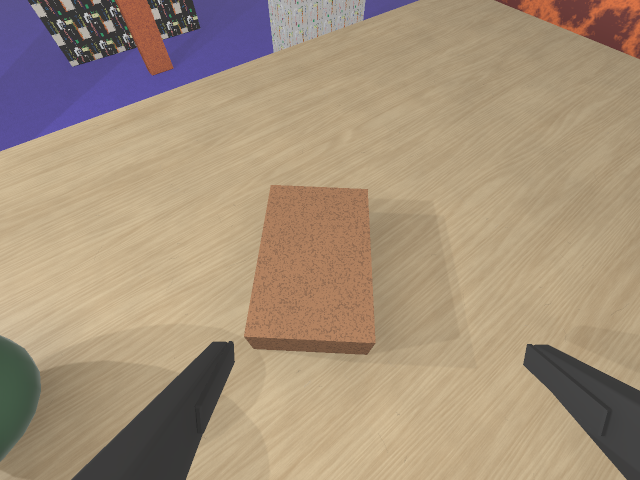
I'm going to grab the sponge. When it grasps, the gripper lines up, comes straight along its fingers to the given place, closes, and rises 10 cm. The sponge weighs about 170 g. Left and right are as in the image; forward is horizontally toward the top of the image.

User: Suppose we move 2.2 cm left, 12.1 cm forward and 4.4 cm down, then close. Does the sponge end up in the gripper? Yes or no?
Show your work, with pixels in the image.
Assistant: Open fingertips: (243, 171) and (383, 173)
Their height above the table: 4.8 cm
Way in: clear.
Between the pads: nothing. They close 2.2 cm to the side of it.
Answer: No

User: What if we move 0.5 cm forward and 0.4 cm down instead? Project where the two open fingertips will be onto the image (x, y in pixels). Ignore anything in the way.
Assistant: (239, 337) and (510, 340)

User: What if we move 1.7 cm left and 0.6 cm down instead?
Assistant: (185, 355) and (460, 357)

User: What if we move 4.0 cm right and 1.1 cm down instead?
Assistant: (358, 357) and (619, 359)

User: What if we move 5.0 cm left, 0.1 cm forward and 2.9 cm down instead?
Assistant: (124, 365) and (355, 367)

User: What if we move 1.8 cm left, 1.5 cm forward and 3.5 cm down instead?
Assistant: (217, 331) and (425, 333)

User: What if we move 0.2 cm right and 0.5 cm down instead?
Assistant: (244, 354) and (521, 357)

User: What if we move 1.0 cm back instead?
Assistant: (229, 387) and (536, 389)

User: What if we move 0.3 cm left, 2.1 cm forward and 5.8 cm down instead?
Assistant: (261, 332) and (437, 334)
